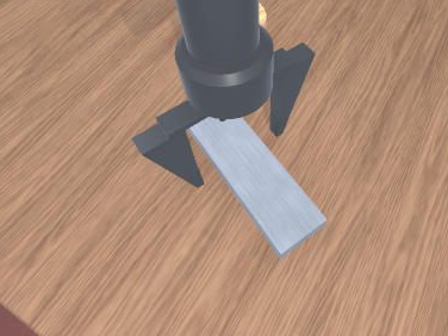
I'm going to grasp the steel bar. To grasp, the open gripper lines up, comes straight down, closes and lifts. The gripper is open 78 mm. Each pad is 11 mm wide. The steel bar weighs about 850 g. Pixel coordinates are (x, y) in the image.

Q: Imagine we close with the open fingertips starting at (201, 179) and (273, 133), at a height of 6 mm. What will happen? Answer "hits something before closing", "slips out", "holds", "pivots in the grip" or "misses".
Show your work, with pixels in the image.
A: Way in: clear.
The fingers overlap it by 10 mm from their tips.
Width at the pads: 44 mm
Once gripped, the pads press on it head-on.
Weight: about 850 g
Center of mass: (248, 167), 16 mm horizontally from the middle of where it's gripped
The pads can hold that.
Answer: holds
